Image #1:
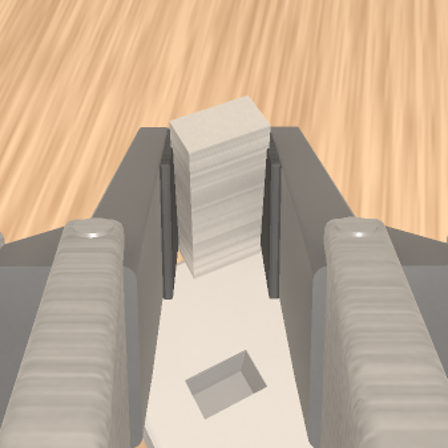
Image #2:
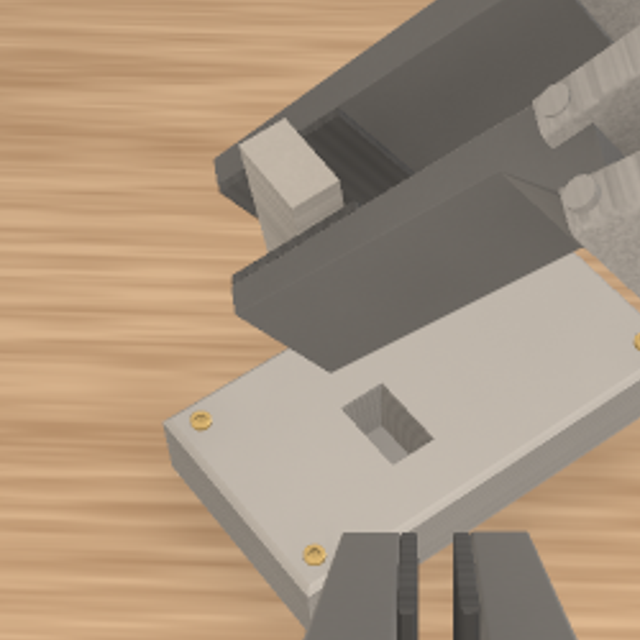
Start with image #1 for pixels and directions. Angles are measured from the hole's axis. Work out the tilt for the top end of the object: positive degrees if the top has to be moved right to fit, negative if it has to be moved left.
+4°

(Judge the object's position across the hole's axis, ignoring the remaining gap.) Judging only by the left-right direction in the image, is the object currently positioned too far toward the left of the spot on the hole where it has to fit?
Yes

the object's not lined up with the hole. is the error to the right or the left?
to the left

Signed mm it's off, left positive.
5.9 mm

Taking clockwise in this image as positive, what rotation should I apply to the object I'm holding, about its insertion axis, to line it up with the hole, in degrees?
-3°

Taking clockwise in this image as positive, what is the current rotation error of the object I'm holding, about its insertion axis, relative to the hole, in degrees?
+3°

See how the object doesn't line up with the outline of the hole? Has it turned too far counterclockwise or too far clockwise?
clockwise

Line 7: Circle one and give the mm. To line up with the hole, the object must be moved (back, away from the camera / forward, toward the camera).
Forward, toward the camera, 11.0 mm

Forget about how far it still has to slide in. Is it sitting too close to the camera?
No

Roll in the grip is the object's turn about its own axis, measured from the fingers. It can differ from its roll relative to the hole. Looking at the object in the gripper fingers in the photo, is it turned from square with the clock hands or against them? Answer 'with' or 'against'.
against

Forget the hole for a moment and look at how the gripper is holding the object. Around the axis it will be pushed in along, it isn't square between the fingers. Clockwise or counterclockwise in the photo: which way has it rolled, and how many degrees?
counterclockwise, 25 degrees

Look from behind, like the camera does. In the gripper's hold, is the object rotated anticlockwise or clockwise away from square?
It's rotated anticlockwise by 25 degrees.

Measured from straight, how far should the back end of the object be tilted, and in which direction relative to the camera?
6°, toward the camera

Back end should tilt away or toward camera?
toward

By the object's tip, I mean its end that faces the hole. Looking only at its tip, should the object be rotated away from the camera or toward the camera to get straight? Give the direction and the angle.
Away from the camera, 6°
